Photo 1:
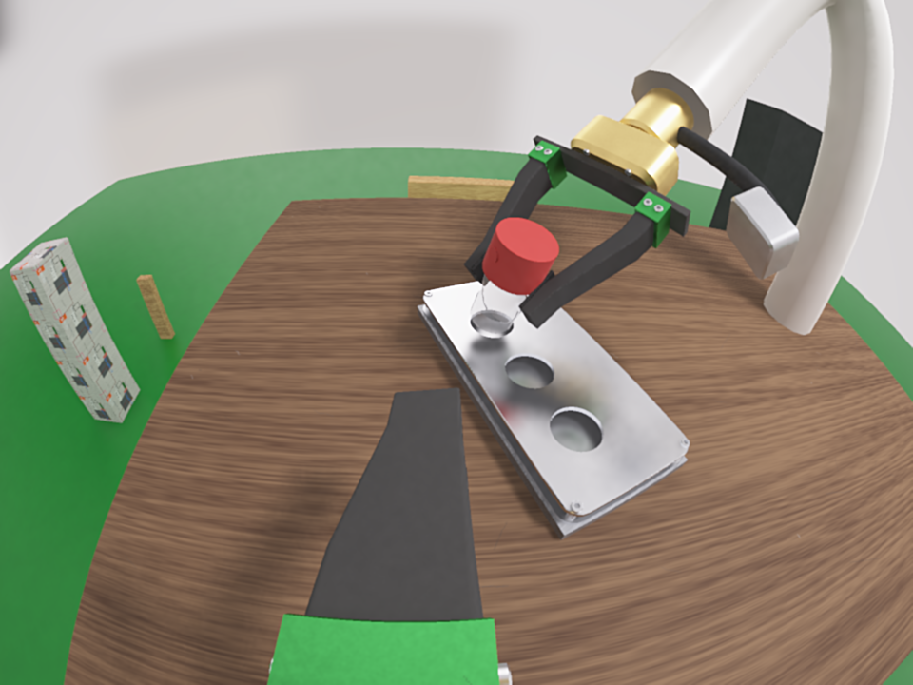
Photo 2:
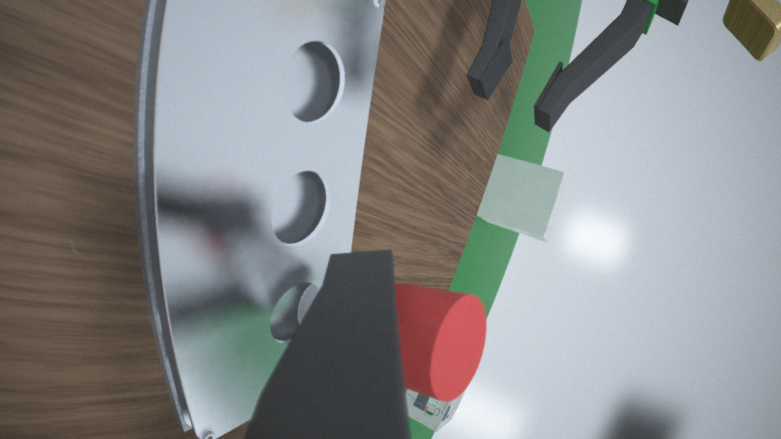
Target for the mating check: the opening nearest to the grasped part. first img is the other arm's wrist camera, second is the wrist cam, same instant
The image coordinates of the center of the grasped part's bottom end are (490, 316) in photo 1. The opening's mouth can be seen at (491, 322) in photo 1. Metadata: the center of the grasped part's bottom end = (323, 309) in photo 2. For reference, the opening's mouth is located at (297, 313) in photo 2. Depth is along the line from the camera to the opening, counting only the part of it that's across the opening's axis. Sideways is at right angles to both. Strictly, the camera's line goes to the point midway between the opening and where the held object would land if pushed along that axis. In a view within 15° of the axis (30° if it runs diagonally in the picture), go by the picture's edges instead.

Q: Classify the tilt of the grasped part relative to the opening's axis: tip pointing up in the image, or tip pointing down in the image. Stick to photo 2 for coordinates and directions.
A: down
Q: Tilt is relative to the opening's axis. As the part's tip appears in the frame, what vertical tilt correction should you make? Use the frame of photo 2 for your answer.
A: Tip tilted up
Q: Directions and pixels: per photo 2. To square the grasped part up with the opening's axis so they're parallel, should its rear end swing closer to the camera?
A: no
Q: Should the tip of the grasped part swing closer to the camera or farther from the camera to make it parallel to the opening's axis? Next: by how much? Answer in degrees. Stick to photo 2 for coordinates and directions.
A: closer, 14°
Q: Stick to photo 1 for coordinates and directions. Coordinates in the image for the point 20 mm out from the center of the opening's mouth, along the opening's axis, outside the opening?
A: (495, 299)
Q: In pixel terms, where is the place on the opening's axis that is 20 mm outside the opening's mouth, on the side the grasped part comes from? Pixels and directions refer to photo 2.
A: (327, 334)
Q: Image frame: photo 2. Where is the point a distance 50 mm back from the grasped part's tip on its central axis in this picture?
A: (413, 336)
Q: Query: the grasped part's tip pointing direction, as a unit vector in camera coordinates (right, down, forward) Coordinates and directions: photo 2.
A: [-0.77, -0.04, 0.64]
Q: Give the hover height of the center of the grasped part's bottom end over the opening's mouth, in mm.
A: 11 mm
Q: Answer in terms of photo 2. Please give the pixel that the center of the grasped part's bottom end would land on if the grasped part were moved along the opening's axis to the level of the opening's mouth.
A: (306, 298)
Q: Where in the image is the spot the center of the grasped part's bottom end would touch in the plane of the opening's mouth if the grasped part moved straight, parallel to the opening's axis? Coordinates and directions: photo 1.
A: (488, 329)
